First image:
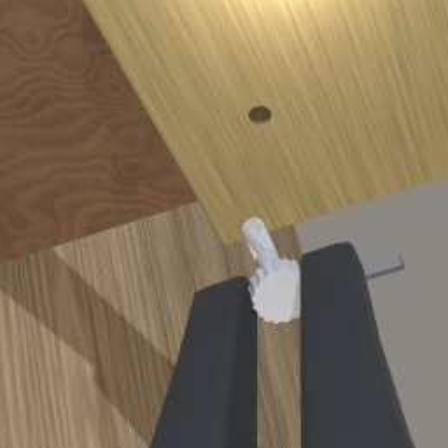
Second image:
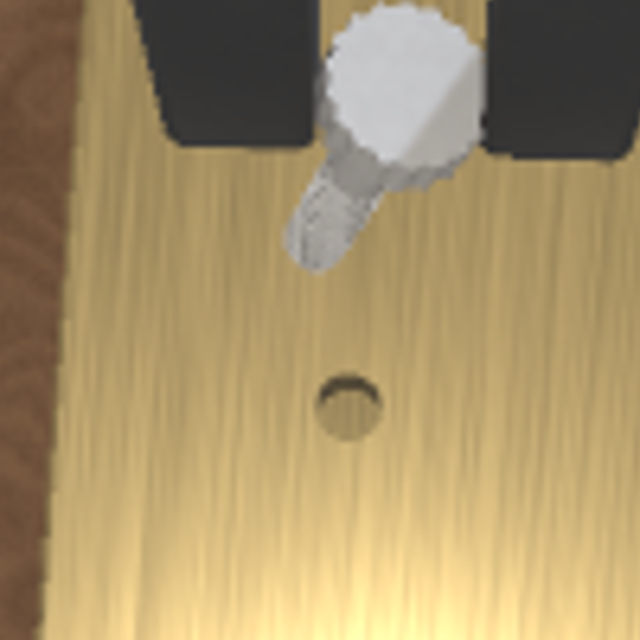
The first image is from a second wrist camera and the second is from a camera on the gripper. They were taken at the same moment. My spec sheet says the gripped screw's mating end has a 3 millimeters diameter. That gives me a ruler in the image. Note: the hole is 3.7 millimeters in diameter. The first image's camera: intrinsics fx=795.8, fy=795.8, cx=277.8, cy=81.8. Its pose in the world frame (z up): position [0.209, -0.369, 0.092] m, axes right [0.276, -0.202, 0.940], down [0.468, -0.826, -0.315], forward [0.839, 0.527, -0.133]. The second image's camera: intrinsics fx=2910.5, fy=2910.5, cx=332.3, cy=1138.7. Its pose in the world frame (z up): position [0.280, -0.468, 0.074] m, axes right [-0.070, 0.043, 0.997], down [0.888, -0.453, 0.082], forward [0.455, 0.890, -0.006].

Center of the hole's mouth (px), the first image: (260, 115)
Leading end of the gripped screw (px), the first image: (253, 227)
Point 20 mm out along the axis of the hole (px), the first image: (268, 202)
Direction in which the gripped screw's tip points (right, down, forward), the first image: [-0.24, -0.32, 0.92]
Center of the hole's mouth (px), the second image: (348, 407)
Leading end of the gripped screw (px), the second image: (314, 242)
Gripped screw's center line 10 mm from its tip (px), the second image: (371, 149)
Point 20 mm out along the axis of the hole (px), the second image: (346, 332)
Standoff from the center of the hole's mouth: 2.7 cm
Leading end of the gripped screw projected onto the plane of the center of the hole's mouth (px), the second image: (322, 356)
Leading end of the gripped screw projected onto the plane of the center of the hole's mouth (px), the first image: (244, 106)
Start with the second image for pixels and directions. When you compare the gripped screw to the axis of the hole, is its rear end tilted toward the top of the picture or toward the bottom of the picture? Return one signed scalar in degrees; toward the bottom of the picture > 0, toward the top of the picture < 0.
-10
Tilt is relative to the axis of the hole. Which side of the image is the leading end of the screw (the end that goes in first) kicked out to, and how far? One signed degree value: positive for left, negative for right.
15°
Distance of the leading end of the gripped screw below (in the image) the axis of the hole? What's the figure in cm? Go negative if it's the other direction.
-0.3
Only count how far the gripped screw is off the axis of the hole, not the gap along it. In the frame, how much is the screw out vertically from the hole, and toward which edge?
3 mm, toward the top edge
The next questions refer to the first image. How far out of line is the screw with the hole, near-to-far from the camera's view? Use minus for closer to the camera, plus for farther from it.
-2 mm
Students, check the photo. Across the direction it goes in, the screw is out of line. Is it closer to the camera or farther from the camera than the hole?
Closer
